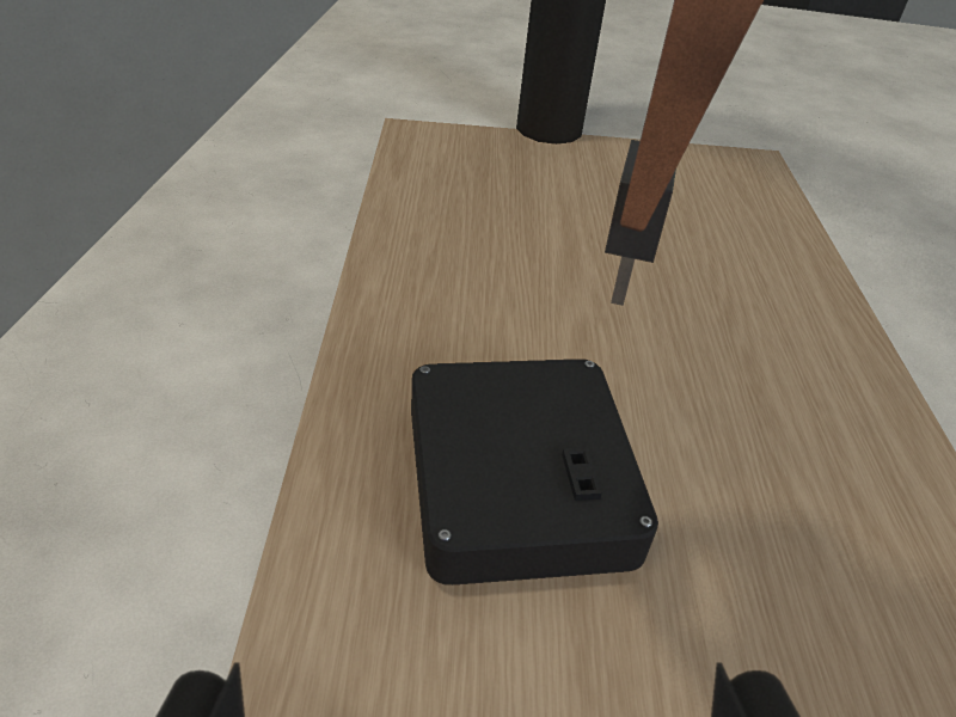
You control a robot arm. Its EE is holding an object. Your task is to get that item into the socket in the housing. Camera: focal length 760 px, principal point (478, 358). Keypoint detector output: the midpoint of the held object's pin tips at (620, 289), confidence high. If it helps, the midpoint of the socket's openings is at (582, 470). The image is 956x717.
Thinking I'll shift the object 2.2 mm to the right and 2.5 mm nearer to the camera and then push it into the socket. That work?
Not yet. Turn the object 23° anticlockwise, as seen from its tail end. Then make that move, and push it straight in.
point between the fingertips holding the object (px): (637, 198)
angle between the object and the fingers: 6°
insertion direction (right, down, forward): [-0.07, 0.75, 0.66]
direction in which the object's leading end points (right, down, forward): [-0.07, 0.75, 0.66]
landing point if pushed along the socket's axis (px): (577, 463)
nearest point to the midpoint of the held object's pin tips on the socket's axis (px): (626, 295)
